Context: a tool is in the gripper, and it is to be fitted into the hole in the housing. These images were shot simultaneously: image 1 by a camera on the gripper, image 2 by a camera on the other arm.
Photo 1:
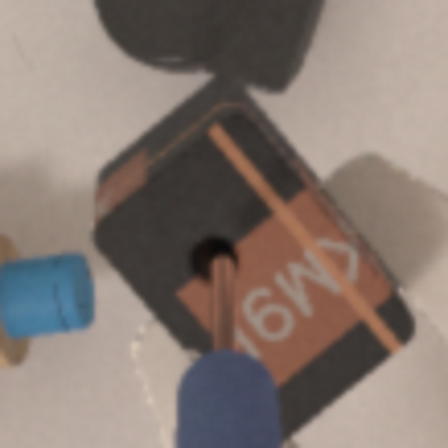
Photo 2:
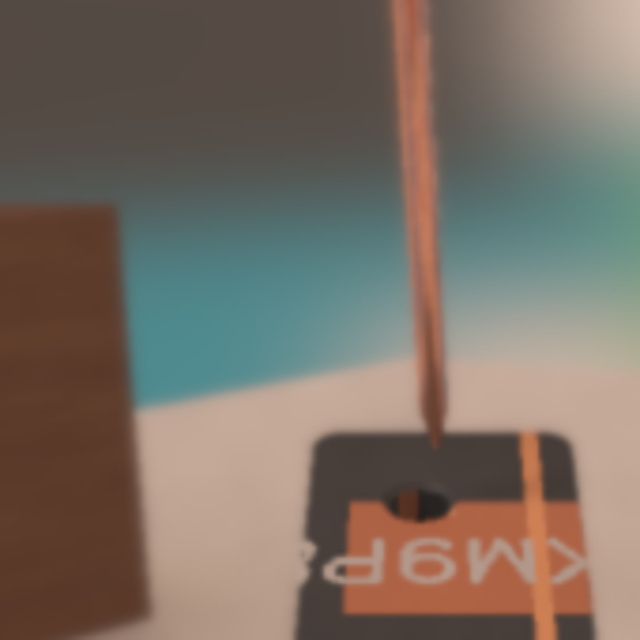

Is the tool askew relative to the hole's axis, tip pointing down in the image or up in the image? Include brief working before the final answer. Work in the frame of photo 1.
Tip at (222, 258)
50 mm back along its center line: (228, 443)
If it were straight, that would be at (250, 411)
The difference has a component of 32.6 px down in the image
At about 13.53 px/mm, that's 32.6 / 13.53 = 2.4 mm
Its rear end leans asin(2.4 / 50) = 3° that way, so its tip points up in the image
Answer: Up

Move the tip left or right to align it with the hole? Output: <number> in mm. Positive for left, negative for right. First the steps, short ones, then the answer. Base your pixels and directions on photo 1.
Tip at (222, 258), hole at (214, 260)
Gap along the axis ≈ 4.0 mm
Pushed straight in, it lands at (220, 249)
Its miss has a component of 5.7 px right
Scale that way ≈ 10.56 px/mm
Offset = 5.7 / 10.56 = 0.5 mm
Answer: 0.5

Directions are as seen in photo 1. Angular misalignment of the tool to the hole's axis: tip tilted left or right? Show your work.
Tip at (222, 258)
50 mm back along its center line: (228, 443)
If it were straight, that would be at (250, 411)
The difference has a component of 21.6 px left
At about 13.96 px/mm, that's 21.6 / 13.96 = 1.5 mm
Its rear end leans asin(1.5 / 50) = 2° that way, so its tip points right
Answer: Right

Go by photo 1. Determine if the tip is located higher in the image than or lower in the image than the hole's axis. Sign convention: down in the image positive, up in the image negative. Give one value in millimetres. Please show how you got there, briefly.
Tip at (222, 258), hole at (214, 260)
Gap along the axis ≈ 4.0 mm
Pushed straight in, it lands at (220, 249)
Its miss has a component of 11.5 px up in the image
Scale that way ≈ 10.33 px/mm
Offset = 11.5 / 10.33 = 1.1 mm
Answer: -1.1
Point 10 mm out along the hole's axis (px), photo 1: (218, 285)
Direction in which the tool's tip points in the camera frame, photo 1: [-0.05, -0.19, 0.98]
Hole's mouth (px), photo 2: (419, 501)
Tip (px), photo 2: (436, 447)
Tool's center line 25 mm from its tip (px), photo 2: (416, 106)
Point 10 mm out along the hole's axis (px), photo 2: (419, 374)
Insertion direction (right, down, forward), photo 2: [-0.02, 0.88, 0.48]
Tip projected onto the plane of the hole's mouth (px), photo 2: (436, 497)

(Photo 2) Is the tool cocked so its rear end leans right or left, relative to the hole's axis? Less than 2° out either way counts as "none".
Left
